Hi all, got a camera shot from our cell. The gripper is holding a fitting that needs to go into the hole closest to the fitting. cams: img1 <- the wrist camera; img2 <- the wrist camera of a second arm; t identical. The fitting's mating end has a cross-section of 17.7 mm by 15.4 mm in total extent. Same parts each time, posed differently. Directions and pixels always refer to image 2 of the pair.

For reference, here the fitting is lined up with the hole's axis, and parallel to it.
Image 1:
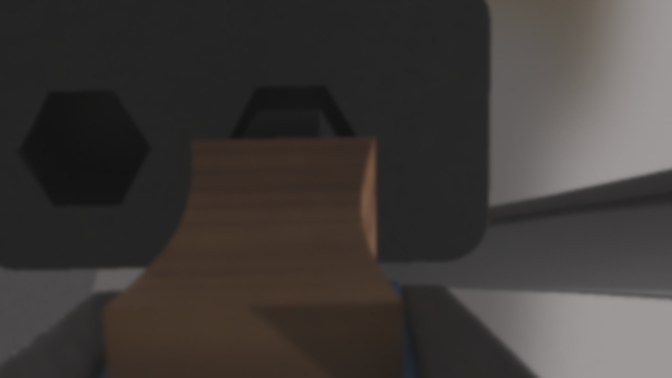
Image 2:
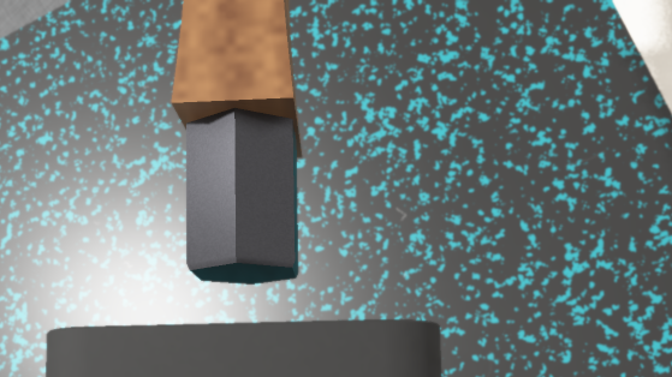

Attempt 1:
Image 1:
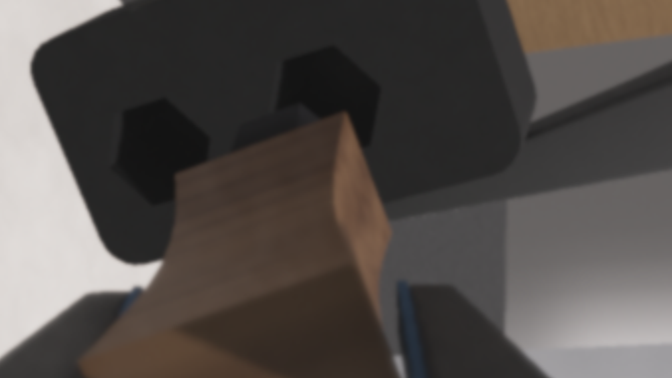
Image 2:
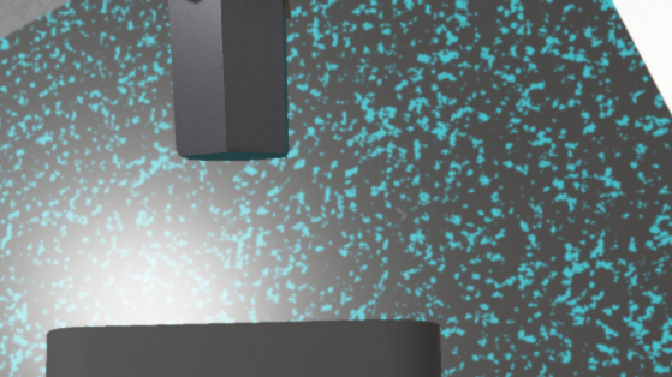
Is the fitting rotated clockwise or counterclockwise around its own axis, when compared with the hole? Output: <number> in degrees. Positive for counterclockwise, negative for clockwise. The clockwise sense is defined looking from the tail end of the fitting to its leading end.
1
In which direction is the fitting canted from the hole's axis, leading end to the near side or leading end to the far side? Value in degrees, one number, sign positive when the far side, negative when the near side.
16
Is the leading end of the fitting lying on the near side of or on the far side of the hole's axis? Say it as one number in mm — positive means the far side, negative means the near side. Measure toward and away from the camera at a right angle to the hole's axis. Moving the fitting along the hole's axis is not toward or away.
-2.2
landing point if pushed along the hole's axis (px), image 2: (236, 346)

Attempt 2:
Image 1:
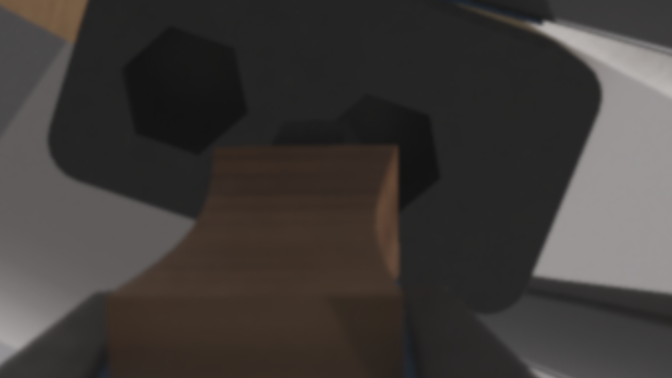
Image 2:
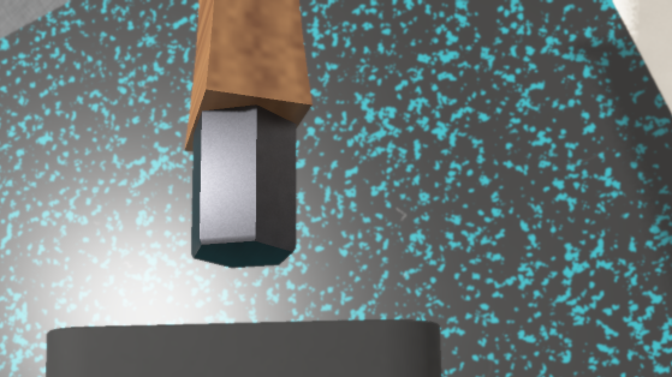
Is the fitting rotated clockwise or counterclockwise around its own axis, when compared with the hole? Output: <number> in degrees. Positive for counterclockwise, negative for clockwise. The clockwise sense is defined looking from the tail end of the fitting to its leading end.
21
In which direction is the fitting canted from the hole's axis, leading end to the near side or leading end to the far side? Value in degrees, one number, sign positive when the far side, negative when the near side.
-3
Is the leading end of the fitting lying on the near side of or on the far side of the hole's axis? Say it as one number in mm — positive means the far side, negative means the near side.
9.5
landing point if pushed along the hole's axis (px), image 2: (243, 353)

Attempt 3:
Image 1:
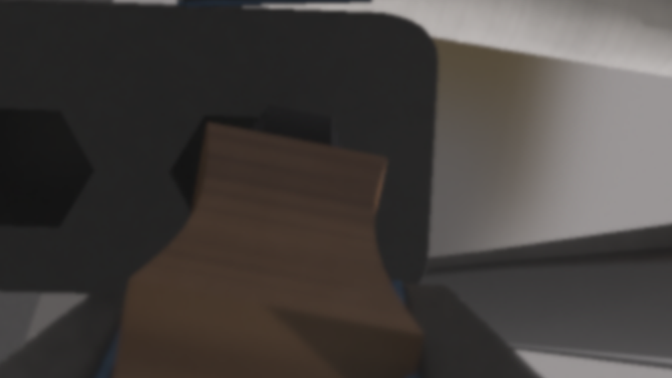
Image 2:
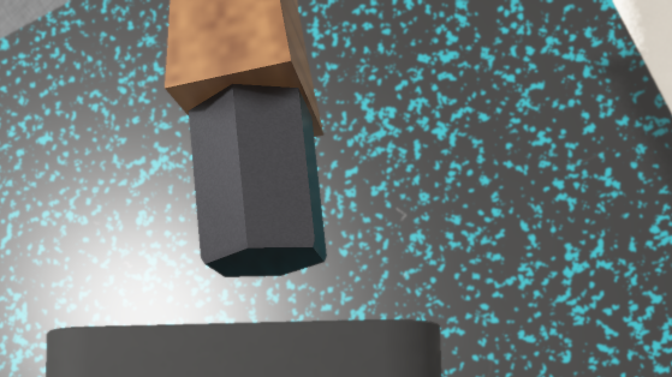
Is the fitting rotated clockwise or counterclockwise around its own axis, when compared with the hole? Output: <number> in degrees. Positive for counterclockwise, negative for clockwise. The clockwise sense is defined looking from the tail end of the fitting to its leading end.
-9
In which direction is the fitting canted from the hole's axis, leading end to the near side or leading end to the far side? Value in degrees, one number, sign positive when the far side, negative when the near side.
-3
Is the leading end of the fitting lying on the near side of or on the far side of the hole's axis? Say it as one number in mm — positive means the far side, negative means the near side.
-8.3
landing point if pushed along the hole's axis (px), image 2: (267, 342)

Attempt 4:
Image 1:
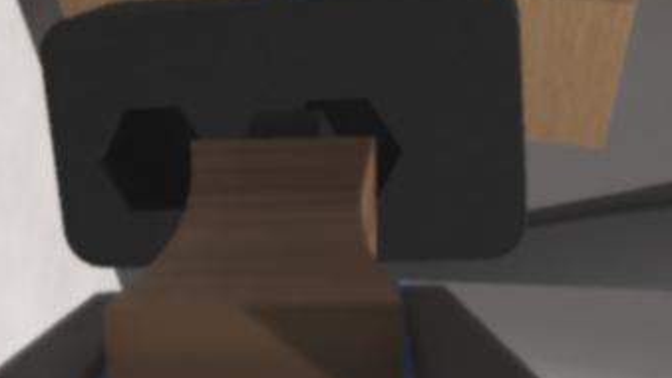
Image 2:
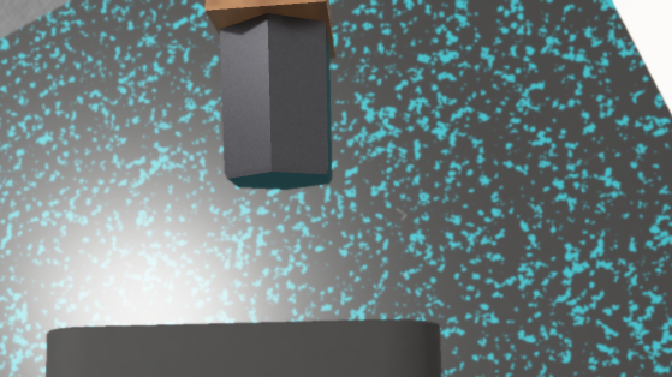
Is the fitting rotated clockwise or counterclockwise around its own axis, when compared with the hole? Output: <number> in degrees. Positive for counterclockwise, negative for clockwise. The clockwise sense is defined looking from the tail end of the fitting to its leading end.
-3
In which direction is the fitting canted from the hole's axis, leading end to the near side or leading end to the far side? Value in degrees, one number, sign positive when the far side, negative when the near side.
9
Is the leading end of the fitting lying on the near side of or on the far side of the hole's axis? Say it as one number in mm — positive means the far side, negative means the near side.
2.3
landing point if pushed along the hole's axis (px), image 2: (282, 348)

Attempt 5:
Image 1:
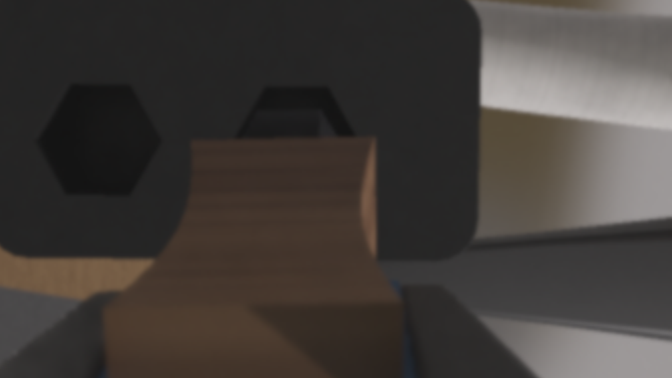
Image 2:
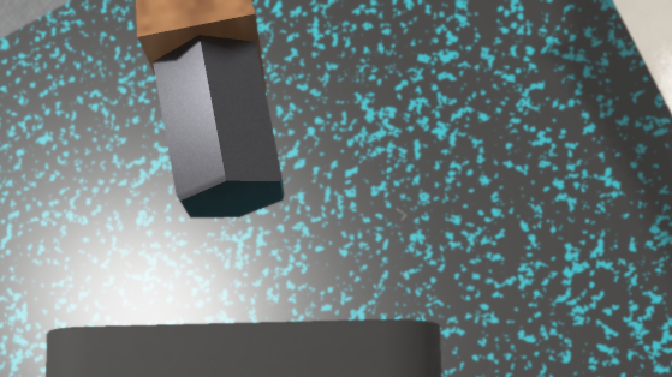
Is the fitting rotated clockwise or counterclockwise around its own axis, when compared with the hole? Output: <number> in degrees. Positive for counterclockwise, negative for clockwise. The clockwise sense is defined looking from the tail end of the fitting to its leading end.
2
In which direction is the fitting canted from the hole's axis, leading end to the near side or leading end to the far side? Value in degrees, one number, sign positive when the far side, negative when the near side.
-3
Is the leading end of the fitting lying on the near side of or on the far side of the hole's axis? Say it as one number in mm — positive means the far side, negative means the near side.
0.8
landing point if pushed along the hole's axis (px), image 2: (234, 348)
